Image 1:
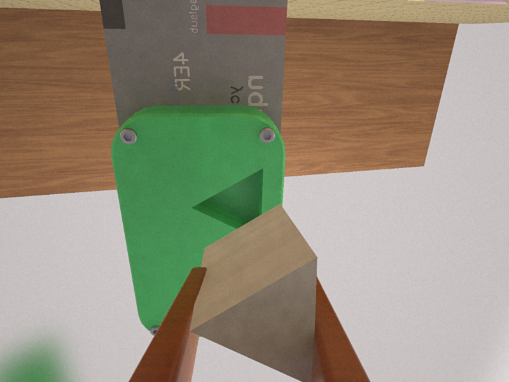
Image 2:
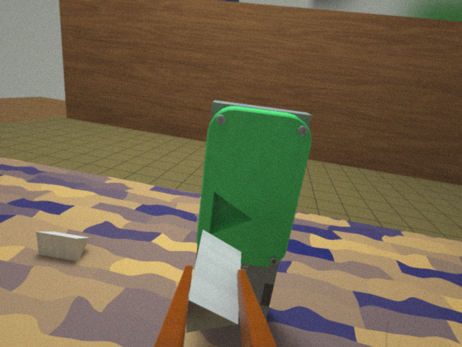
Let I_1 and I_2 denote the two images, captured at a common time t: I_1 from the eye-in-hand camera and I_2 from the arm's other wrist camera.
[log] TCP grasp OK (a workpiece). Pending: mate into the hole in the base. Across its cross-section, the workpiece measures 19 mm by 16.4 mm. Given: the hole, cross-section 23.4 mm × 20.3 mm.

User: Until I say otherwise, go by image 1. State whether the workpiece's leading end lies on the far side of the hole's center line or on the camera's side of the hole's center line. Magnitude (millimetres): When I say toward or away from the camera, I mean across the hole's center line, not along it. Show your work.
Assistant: Image 1: tip at x=254, y=246, hole at x=238, y=206
Image 2: tip at x=214, y=248, hole at x=225, y=215
Let g be the gap along the axis, d the offset away from image 1's camera, and s the offset to the right in image 1
s ≈ 2.7 mm
In image 1 it looks 9.1 mm out along the axis: 0.46 g + 0.89 d - 0.03 s = 9.1
In image 2 it looks 13.6 mm out along the axis: 0.46 g - 0.88 d + 0.11 s = 13.6
Solving: g = 24.5 mm, d = -2.3 mm
Answer: 2.3 mm to the camera's side

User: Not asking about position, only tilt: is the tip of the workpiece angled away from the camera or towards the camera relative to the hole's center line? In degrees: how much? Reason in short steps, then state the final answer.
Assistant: If it were straight, the workpiece would be seen about 35° from end-on
It's seen about 21° from end-on
Its tail end leans 35 - 21 = 14° towards the camera, so its tip points away from the camera
Answer: 14 degrees away

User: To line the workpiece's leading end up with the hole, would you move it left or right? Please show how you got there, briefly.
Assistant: Tip at x=254, y=246, hole at x=238, y=206
Gap along the axis ≈ 24.4 mm
Pushed straight in, it lands at x=246, y=197
Its miss has a component of 9.3 px right
Scale that way ≈ 3.49 px/mm
Offset = 9.3 / 3.49 = 2.7 mm
Answer: left
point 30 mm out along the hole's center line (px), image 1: x=245, y=273
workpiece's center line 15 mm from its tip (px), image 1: x=262, y=276
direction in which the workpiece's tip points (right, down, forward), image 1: [-0.08, -0.19, 0.98]
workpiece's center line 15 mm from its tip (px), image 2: x=209, y=279
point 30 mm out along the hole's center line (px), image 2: x=220, y=251
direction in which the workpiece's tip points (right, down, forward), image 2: [0.08, -0.54, 0.84]
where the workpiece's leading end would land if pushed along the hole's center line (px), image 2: x=219, y=220

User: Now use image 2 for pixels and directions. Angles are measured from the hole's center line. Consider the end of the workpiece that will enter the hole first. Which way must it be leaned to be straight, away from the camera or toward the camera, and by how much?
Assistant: Away from the camera, 14°

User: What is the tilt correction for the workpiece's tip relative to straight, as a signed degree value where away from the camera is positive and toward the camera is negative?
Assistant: +14°
